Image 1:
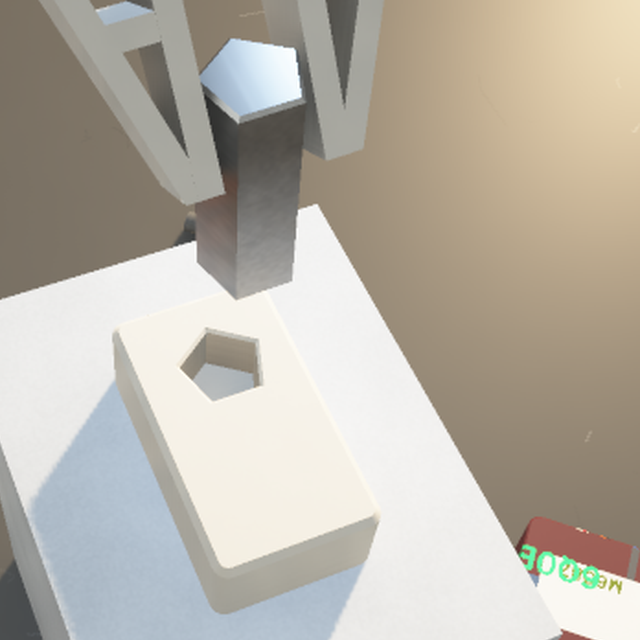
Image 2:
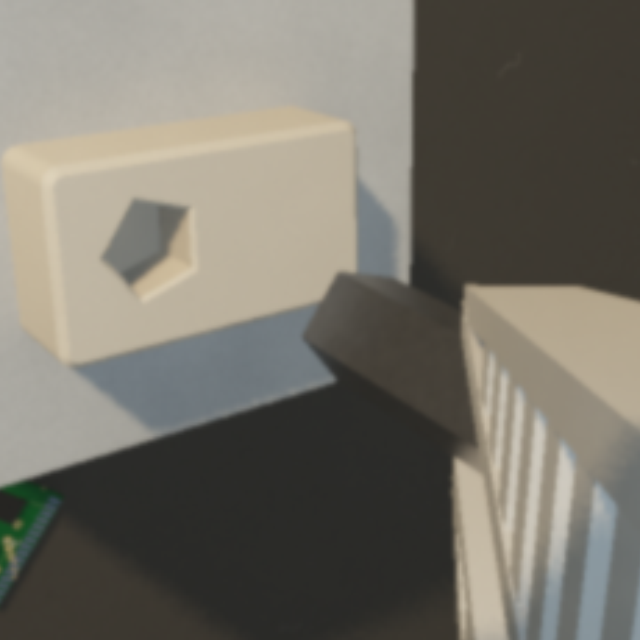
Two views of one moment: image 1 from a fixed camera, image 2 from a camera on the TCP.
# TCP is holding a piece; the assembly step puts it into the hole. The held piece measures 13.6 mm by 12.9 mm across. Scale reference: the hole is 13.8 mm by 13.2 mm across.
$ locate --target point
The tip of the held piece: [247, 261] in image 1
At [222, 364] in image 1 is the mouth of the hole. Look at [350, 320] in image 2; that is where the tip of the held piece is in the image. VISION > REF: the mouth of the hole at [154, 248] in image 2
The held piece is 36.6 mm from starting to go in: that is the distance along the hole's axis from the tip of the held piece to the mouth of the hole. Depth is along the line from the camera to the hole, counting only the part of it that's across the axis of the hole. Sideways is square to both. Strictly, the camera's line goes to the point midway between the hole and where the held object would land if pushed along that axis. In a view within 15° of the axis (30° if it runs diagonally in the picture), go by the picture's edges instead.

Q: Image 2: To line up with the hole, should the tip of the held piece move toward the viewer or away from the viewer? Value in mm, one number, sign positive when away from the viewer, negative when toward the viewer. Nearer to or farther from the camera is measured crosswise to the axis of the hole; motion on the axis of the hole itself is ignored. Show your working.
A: Image 2: tip at [350, 320], hole at [154, 248]
Image 1: tip at [247, 261], hole at [222, 364]
Let g be the gap along the axis, d the offset away from image 2's camera, and s the offset downward in image 2
s ≈ -3.7 mm
In image 2 it looks 23.3 mm out along the axis: 0.51 g + 0.86 d + 0.02 s = 23.3
In image 1 it looks 14.5 mm out along the axis: 0.54 g - 0.83 d + 0.16 s = 14.5
Solving: g = 36.5 mm, d = 5.5 mm
So: -5.5

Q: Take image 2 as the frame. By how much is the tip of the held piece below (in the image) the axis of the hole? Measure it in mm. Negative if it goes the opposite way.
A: -3.7

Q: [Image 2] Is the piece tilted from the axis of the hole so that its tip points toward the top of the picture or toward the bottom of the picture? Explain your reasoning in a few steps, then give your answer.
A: Tip at [350, 320]
10 mm back along its center line: [405, 351]
If it were straight, that would be at [404, 348]
The difference has a component of 2.7 px toward the bottom of the picture
At about 9.3 px/mm, that's 2.7 / 9.3 = 0.3 mm
Its tail end leans asin(0.3 / 10) = 2° that way, so its tip points toward the top of the picture
So: up

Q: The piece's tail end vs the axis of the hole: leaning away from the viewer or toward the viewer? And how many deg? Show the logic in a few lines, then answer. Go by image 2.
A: Tip at [350, 320]
10 mm back along its center line: [405, 351]
If it were straight, that would be at [404, 348]
The difference has a component of 1.6 px away from the viewer
At about 6.64 px/mm, that's 1.6 / 6.64 = 0.2 mm
Its tail end leans asin(0.2 / 10) = 1° that way, so its tip points toward the viewer
So: 1° away
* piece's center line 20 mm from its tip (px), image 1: [250, 168]
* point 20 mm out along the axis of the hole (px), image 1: [227, 294]
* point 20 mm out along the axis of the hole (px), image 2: [227, 289]
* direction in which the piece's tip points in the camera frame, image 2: [-0.58, -0.31, 0.76]
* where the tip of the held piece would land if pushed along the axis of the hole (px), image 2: [197, 241]
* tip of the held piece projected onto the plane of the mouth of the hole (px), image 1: [236, 396]

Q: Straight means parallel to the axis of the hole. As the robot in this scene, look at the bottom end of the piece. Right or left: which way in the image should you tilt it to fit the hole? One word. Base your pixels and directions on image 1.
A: left
